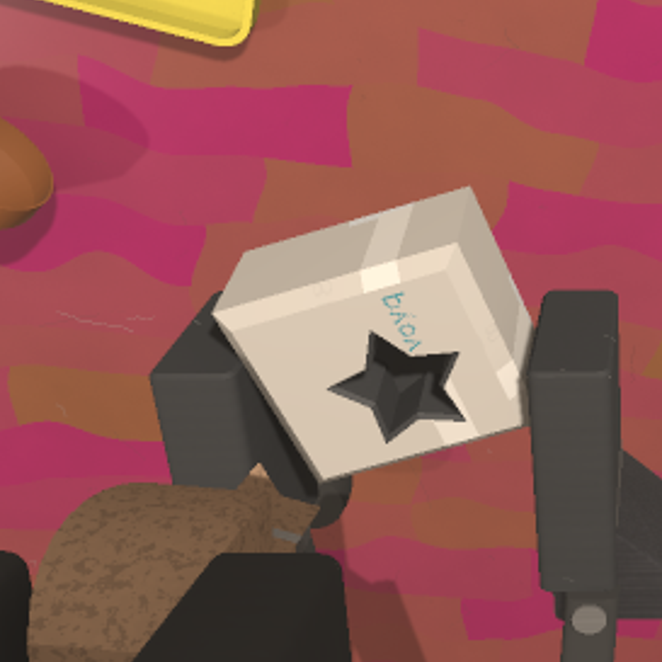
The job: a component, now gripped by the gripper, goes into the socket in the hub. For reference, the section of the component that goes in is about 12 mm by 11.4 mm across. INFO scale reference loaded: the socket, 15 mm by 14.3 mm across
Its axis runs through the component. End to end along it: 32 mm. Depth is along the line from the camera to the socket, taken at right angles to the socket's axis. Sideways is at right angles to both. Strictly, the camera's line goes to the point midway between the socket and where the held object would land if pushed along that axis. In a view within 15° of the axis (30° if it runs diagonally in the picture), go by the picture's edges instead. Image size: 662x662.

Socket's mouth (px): (402, 388)
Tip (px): (261, 517)
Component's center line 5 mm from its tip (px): (241, 544)
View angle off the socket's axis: 38 degrees
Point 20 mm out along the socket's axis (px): (372, 502)
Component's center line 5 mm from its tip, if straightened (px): (247, 554)
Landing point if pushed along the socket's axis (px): (318, 364)

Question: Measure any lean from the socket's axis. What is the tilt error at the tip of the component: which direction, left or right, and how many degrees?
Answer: Right, 9°

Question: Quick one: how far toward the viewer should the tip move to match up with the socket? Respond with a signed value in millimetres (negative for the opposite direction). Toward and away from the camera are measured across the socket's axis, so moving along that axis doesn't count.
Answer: -0.2

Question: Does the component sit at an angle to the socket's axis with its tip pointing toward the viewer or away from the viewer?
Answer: Away

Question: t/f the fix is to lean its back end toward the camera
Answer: false

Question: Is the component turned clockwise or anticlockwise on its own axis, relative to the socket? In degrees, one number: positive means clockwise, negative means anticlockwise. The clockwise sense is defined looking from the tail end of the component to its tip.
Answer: 22

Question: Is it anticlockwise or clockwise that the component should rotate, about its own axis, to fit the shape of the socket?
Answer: Anticlockwise
